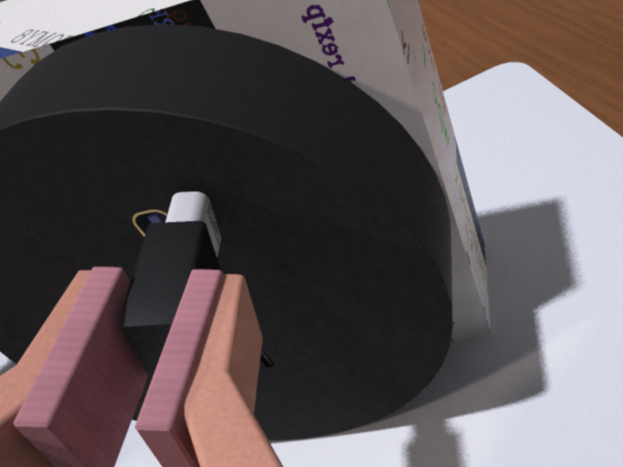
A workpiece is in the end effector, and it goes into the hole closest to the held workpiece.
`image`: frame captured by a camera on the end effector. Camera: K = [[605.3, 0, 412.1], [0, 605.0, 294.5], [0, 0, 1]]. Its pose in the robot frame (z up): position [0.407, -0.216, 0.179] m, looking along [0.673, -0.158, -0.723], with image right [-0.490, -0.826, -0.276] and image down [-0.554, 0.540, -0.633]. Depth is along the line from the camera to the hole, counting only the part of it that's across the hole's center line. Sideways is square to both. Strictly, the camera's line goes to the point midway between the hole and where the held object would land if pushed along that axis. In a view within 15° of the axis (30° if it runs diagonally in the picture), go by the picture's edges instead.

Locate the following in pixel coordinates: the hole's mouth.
(166, 237)

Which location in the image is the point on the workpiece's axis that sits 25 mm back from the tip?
(177, 304)

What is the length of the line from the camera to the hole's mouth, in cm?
15.3 cm

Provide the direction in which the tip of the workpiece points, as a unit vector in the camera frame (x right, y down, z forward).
[-0.08, -0.75, 0.66]

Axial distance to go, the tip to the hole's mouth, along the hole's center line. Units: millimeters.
3 mm

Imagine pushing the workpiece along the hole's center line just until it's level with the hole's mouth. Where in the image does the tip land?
(200, 210)

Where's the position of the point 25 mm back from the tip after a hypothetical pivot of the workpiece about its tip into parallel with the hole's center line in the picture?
(163, 306)

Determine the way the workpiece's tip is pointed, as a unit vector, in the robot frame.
[0.90, -0.44, 0.02]

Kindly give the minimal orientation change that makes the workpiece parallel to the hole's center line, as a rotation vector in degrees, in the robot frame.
[1, 1, -6]

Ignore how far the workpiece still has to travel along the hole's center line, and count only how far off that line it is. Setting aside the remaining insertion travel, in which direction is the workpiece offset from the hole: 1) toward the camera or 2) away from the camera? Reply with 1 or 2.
1

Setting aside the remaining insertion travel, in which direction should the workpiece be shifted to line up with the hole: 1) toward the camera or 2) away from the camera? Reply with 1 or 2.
2

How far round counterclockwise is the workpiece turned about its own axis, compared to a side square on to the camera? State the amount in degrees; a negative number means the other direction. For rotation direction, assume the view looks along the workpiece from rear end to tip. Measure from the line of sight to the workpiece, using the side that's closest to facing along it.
23

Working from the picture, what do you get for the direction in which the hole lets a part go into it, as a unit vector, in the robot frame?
[0.84, -0.54, 0.00]

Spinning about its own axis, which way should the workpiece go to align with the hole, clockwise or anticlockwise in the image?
It should go anticlockwise.

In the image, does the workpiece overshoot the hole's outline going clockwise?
Yes.

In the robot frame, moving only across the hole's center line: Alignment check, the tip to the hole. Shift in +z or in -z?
-z

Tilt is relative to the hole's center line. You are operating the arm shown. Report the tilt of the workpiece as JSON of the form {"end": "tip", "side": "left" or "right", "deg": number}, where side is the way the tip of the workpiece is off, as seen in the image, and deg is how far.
{"end": "tip", "side": "left", "deg": 5}

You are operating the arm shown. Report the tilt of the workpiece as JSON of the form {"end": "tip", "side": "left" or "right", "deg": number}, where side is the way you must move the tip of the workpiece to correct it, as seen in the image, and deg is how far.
{"end": "tip", "side": "right", "deg": 5}

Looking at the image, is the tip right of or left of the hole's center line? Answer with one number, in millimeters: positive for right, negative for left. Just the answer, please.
5

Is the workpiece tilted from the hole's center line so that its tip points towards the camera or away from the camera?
Away

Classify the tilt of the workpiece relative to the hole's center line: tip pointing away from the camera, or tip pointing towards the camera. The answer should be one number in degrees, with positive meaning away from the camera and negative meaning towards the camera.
4

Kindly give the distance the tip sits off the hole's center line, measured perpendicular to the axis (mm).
14 mm
